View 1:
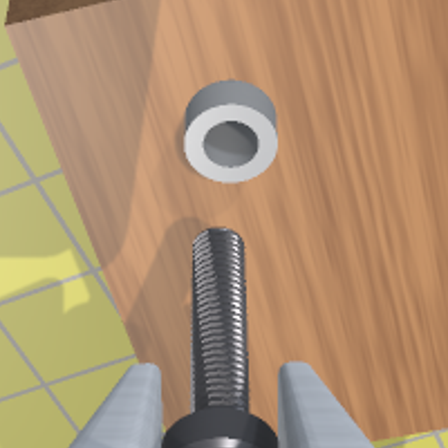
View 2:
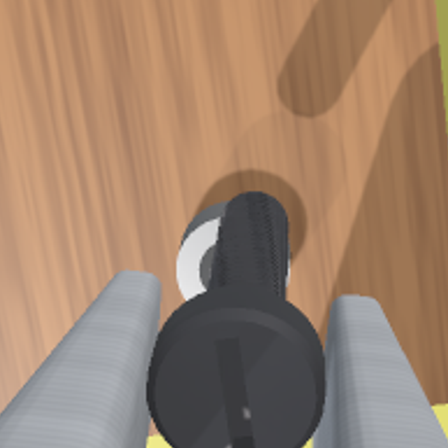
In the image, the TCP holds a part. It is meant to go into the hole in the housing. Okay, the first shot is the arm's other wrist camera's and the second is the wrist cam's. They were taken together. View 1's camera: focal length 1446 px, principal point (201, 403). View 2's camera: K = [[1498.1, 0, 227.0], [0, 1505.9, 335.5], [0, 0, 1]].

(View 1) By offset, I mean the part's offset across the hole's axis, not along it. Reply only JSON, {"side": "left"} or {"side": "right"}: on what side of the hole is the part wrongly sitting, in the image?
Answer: {"side": "left"}

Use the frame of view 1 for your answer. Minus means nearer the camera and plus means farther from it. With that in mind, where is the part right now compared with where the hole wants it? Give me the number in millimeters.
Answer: +7.6 mm

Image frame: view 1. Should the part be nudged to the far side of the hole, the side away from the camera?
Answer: No
